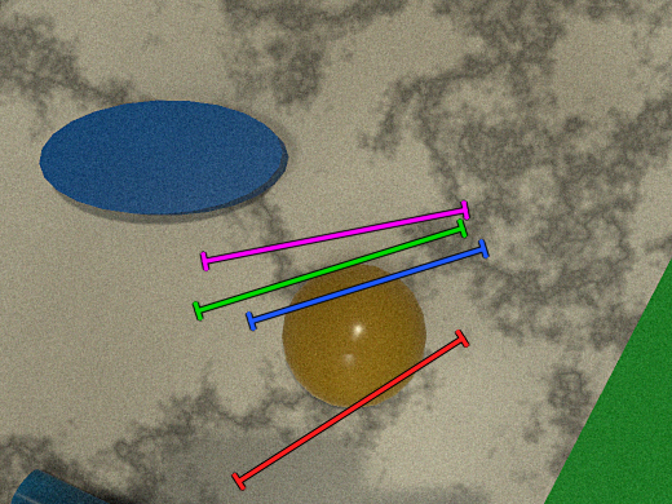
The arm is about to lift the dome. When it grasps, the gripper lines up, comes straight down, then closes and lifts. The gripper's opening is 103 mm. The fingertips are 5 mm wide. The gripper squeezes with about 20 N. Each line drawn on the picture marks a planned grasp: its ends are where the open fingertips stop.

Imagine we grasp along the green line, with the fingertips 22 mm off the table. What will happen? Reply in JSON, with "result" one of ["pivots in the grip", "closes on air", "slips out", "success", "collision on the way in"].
{"result": "closes on air"}
